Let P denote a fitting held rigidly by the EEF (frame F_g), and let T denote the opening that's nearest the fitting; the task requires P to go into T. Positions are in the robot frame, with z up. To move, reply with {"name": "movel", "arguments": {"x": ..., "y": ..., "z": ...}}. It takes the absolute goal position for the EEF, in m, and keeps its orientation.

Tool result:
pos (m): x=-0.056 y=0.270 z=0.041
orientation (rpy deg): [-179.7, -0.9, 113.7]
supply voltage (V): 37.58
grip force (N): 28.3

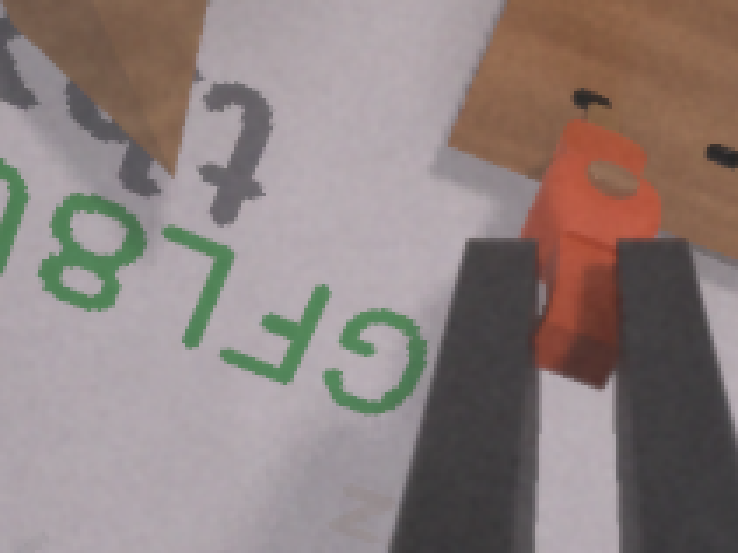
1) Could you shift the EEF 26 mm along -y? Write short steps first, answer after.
Now at x=-0.056 y=0.270 z=0.041
Move by x=0.000 y=-0.026 z=0.000
x: -0.056 + 0.000 = -0.056
y: 0.270 - 0.026 = 0.244
z: 0.041 + 0.000 = 0.041
Final answer: {"name": "movel", "arguments": {"x": -0.056, "y": 0.244, "z": 0.041}}
